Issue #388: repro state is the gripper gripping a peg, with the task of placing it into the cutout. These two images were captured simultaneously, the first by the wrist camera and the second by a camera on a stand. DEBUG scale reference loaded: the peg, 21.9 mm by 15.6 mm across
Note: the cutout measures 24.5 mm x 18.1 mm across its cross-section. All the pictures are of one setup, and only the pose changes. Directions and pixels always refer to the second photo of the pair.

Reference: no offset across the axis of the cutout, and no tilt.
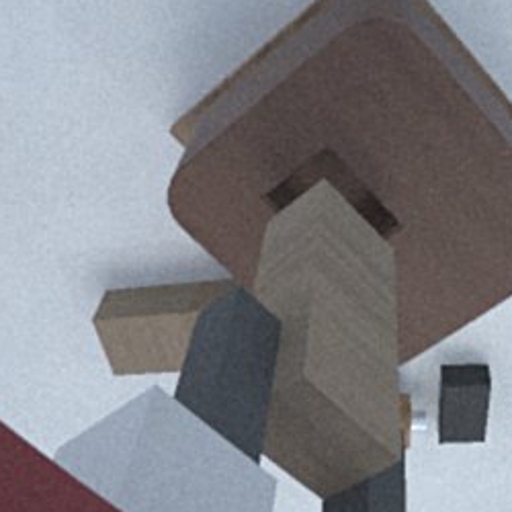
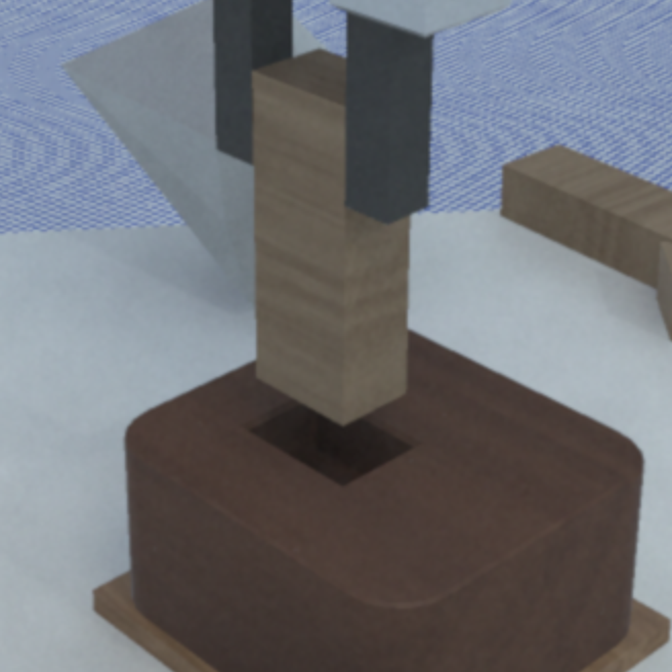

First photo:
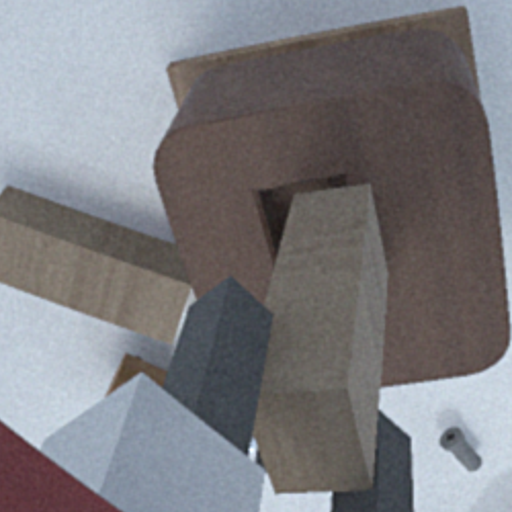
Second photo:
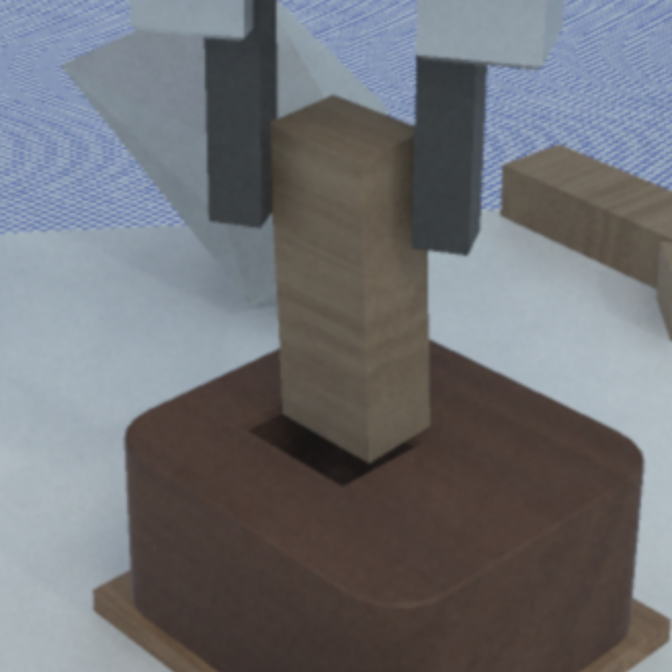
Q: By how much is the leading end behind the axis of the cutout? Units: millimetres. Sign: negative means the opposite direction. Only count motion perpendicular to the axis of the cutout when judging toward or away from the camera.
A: 4.1
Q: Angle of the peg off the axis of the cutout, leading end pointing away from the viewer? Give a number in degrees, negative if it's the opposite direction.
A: 2
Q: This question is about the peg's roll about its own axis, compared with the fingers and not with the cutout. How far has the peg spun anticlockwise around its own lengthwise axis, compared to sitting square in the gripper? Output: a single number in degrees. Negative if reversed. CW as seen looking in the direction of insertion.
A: -30
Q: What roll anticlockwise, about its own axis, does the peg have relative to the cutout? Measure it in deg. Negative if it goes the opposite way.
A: 0
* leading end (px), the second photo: (355, 419)
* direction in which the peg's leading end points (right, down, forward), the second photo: [0.07, 0.90, 0.44]

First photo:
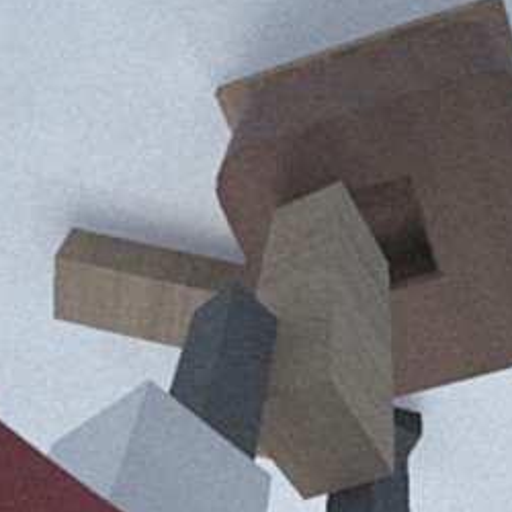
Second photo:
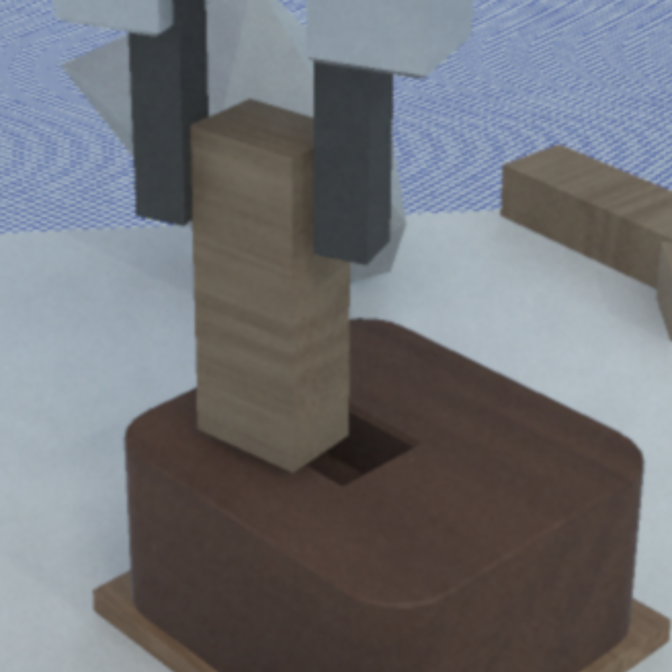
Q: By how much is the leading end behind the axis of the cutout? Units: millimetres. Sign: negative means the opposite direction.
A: -2.7
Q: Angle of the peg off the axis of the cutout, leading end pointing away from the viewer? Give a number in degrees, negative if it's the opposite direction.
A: 0
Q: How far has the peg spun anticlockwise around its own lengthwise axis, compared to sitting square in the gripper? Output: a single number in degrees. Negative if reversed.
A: -14
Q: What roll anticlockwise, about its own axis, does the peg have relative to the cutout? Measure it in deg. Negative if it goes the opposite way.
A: 8
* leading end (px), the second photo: (272, 431)
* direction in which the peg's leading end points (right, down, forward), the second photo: [0.03, 0.92, 0.40]

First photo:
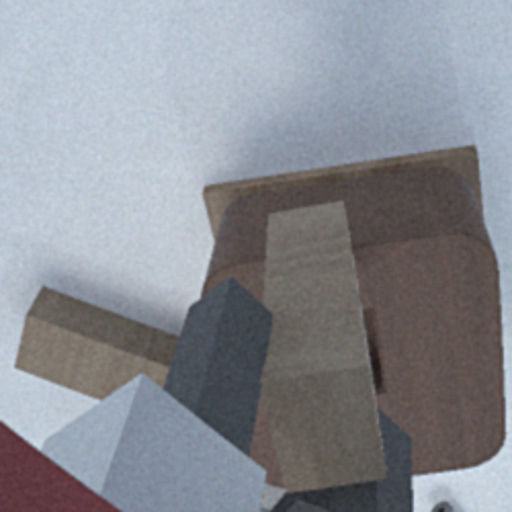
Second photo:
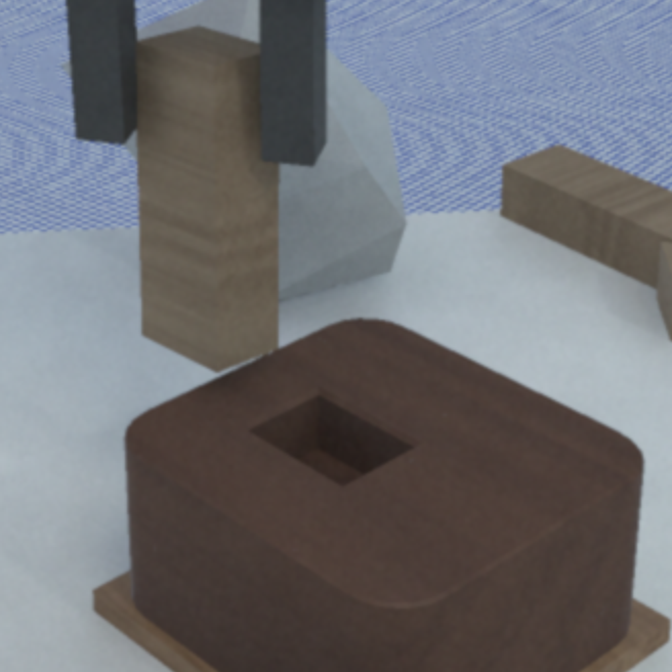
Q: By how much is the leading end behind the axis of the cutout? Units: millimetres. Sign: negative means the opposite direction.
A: 23.4
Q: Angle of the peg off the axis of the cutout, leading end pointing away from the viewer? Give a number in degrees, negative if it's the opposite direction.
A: -4
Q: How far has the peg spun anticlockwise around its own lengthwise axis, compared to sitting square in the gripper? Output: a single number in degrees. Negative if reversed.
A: -32
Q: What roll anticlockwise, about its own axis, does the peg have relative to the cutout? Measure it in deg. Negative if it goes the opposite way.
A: 0
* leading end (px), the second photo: (209, 342)
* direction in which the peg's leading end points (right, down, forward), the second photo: [0.02, 0.94, 0.33]

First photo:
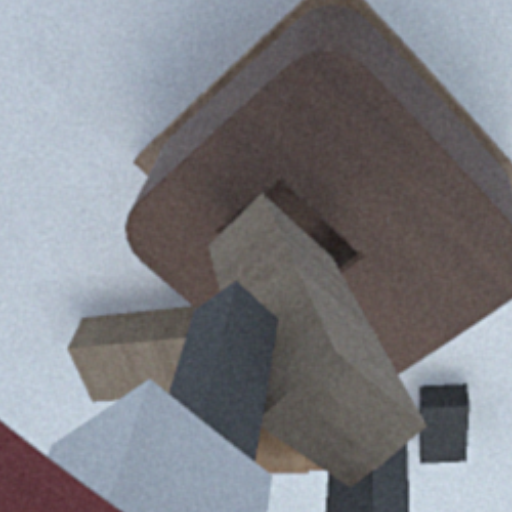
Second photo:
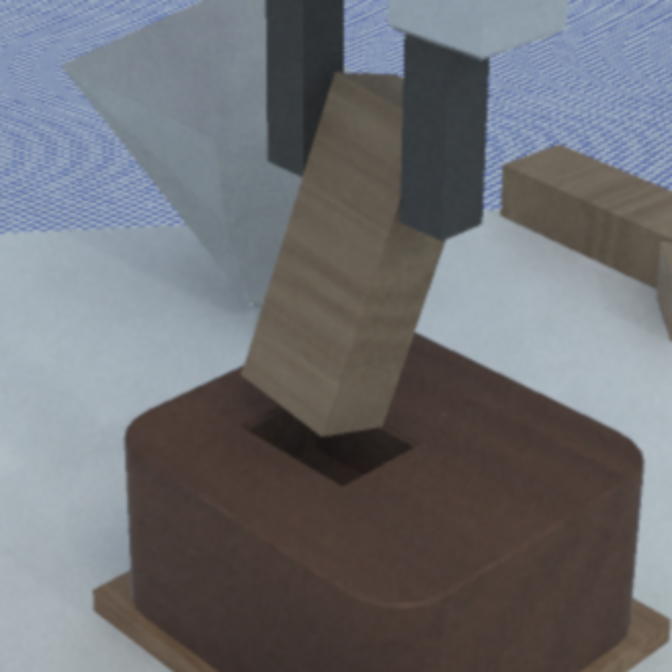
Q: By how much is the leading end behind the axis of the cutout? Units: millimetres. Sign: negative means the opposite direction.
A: 1.6
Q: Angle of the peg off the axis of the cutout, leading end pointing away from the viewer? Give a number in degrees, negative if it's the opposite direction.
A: -7
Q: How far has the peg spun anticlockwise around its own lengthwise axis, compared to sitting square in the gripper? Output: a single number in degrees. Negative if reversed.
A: 1
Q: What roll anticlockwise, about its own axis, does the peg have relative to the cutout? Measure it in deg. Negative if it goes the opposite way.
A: -2
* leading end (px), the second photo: (311, 400)
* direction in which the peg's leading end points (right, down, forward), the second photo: [-0.26, 0.91, 0.31]

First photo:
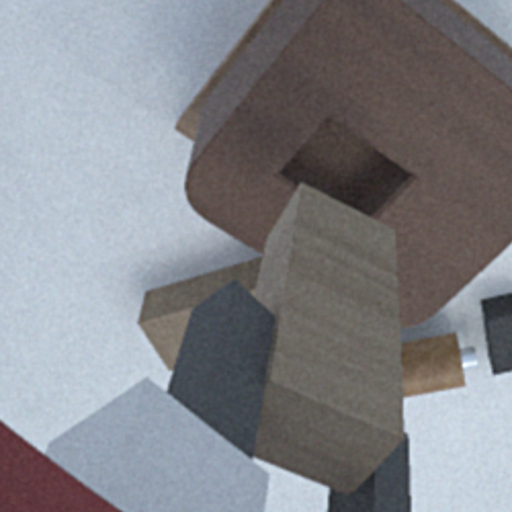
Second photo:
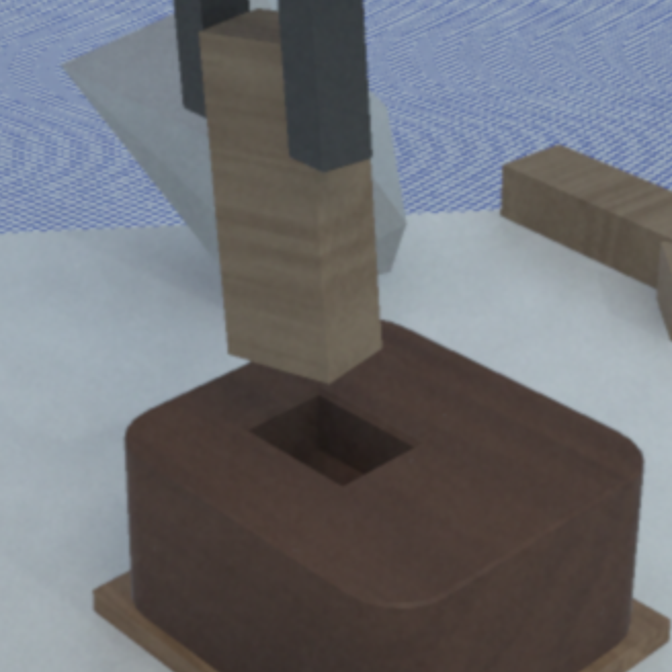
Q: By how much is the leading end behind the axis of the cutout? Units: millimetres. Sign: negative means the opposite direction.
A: -2.6
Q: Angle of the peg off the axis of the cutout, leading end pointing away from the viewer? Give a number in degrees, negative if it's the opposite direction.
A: -4
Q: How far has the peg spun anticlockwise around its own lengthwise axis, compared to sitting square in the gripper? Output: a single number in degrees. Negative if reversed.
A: 20
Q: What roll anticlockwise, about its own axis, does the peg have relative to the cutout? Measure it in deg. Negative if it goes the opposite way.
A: 9
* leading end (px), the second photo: (304, 351)
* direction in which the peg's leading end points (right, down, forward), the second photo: [0.09, 0.94, 0.34]
